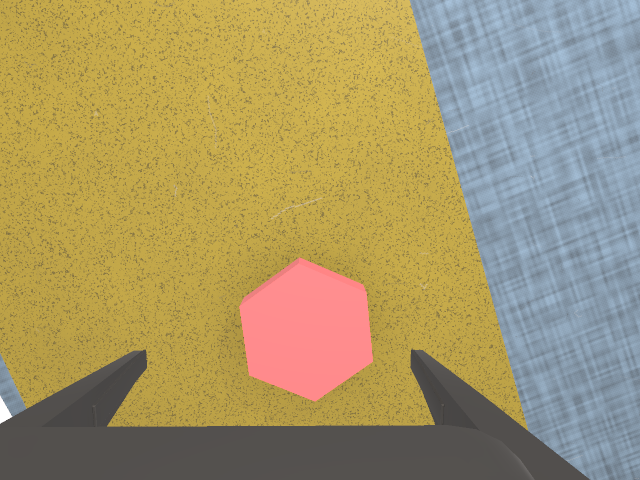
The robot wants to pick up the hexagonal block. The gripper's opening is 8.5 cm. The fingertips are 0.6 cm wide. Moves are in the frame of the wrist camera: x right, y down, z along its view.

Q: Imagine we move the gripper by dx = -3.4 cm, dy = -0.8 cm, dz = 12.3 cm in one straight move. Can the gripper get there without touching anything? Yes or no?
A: No

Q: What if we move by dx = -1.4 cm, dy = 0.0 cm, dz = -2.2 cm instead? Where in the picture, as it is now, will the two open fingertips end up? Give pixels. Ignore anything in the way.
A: [66, 379] and [376, 378]

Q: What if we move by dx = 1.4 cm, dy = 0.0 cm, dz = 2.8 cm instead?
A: [212, 339] and [432, 338]

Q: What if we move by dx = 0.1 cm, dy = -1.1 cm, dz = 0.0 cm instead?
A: [149, 324] and [412, 324]

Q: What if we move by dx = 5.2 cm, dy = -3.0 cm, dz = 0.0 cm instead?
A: [309, 265] and [571, 266]

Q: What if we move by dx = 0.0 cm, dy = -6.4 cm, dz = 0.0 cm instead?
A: [146, 160] and [410, 162]

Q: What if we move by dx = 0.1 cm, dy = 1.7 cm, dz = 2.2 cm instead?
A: [173, 388] and [402, 387]

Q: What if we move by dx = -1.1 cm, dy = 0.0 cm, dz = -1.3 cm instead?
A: [89, 370] and [380, 370]

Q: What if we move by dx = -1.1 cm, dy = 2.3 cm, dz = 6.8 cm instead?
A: [178, 370] and [358, 369]
